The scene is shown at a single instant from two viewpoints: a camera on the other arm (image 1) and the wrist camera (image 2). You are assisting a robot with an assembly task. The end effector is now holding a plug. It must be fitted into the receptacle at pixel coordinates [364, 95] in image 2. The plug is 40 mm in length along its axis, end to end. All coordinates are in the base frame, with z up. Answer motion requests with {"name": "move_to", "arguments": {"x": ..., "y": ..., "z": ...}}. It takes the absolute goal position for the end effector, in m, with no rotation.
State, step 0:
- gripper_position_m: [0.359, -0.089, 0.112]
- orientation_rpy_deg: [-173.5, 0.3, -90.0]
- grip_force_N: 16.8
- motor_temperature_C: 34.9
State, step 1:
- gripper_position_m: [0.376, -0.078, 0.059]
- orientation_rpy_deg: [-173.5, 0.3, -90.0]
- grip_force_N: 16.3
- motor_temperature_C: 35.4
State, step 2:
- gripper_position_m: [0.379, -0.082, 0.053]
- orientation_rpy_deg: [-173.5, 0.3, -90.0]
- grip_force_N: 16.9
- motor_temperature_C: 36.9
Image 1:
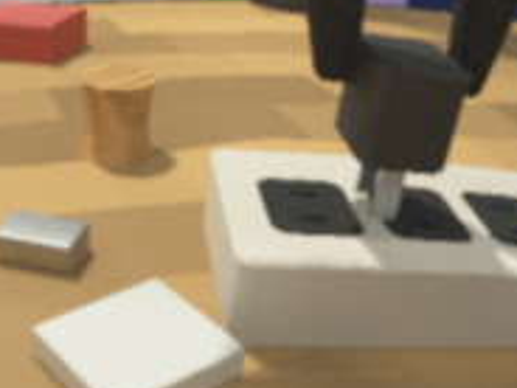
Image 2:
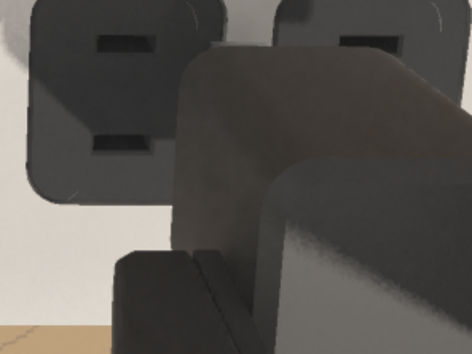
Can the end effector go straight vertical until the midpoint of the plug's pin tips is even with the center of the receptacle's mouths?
{"name": "move_to", "arguments": {"x": 0.379, "y": -0.082, "z": 0.052}}
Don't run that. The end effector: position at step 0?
[0.359, -0.089, 0.112]
